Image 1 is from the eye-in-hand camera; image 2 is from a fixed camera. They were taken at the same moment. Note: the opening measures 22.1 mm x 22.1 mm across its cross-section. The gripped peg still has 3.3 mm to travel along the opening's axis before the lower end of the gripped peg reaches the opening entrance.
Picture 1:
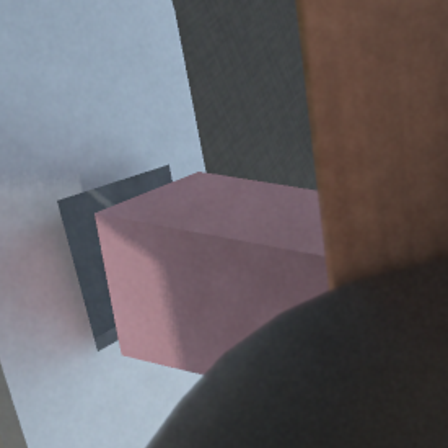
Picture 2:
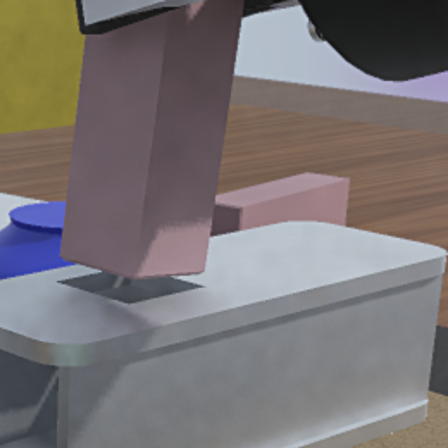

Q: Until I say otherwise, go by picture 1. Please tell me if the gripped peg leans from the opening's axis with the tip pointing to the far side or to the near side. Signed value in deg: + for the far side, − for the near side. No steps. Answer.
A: -2
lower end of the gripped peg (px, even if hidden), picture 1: (156, 259)
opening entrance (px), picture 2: (129, 284)
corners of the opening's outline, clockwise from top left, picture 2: (55, 281), (130, 265), (205, 286), (128, 304)
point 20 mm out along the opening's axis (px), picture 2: (134, 189)
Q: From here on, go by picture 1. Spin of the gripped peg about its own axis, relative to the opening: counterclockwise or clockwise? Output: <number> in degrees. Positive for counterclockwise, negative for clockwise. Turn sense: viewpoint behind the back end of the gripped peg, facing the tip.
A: 2
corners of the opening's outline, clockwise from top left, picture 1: (56, 200), (169, 164), (196, 296), (97, 351)
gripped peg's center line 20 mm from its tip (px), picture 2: (143, 172)
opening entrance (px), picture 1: (134, 254)
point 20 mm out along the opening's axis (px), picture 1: (247, 261)
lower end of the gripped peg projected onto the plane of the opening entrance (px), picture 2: (130, 282)
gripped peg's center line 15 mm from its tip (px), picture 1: (242, 276)
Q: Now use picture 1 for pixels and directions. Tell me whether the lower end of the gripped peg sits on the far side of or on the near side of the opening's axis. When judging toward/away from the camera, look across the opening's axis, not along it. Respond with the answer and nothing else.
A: far side
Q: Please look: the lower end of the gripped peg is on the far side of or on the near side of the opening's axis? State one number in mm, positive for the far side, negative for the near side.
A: 1
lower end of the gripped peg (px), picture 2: (131, 267)
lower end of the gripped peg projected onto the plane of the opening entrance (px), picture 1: (139, 258)
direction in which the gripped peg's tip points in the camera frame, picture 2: [-0.08, 0.95, 0.29]
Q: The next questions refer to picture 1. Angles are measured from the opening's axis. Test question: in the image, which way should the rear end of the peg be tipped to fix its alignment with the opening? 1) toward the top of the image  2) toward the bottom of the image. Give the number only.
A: 1
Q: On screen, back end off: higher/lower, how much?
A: Lower, 6°
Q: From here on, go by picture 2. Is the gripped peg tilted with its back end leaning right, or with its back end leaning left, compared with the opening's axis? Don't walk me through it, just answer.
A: right
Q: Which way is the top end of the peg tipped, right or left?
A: It's tipped right.
